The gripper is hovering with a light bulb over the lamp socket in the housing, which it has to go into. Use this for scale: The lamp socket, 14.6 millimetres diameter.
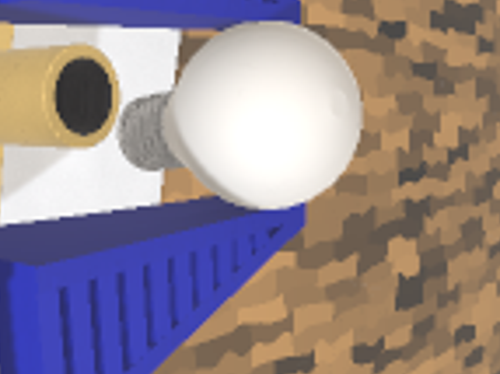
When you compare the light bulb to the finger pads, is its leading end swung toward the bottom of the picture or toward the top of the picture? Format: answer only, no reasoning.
down
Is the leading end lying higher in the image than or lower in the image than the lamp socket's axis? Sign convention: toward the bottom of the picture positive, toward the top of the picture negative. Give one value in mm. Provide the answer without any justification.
7
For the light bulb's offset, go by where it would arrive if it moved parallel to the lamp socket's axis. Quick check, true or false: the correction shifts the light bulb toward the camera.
True
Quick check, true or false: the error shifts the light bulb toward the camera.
False
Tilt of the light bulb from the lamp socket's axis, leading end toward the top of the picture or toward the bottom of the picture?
down
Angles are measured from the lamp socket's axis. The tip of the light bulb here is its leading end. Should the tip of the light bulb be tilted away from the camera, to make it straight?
No
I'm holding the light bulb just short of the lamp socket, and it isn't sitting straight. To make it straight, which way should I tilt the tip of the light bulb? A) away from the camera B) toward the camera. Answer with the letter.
B
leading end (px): (145, 134)
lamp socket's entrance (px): (84, 96)
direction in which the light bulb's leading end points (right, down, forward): [-0.76, 0.13, 0.64]
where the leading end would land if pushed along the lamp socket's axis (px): (112, 133)
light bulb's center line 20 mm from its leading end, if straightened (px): (230, 136)
